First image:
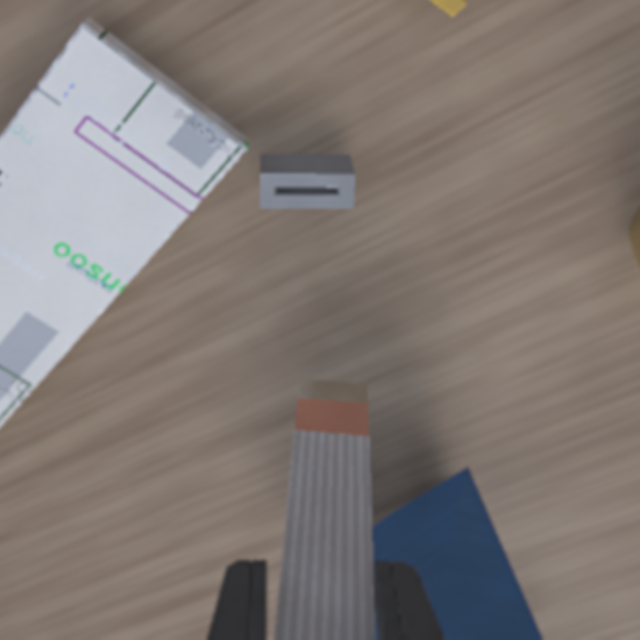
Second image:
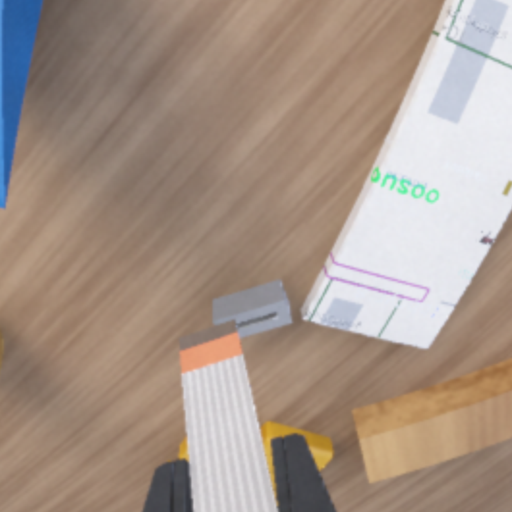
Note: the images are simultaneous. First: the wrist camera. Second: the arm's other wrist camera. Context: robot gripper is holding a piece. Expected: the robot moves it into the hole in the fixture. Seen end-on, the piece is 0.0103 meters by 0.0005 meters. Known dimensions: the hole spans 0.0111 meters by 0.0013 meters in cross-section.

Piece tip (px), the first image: [333, 382]
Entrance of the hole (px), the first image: [306, 191]
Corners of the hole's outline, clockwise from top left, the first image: [275, 187], [338, 188], [338, 194], [275, 194]
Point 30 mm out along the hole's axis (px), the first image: [316, 292]
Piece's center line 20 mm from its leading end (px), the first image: [329, 497]
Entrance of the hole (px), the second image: [252, 322]
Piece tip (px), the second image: [207, 329]
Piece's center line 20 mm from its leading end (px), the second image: [218, 406]
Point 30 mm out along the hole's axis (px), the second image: [261, 418]
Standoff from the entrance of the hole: 25 mm
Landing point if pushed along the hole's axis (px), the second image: [207, 256]
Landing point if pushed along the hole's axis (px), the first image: [323, 287]
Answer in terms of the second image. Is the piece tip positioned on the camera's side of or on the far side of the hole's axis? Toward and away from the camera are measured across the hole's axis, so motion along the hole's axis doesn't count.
Camera's side
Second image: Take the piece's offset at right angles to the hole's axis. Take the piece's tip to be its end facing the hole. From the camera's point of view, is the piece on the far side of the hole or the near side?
The near side
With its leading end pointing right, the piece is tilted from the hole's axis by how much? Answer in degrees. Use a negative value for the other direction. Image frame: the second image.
-5
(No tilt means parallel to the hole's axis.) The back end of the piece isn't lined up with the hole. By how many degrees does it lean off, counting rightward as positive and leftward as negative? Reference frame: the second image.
+5°
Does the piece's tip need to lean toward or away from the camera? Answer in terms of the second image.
It needs to lean toward the camera.
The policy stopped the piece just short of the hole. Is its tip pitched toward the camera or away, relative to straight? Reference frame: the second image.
Its tip is pitched away from the camera.
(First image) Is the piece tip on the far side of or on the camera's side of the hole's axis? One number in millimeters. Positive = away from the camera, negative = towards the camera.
20
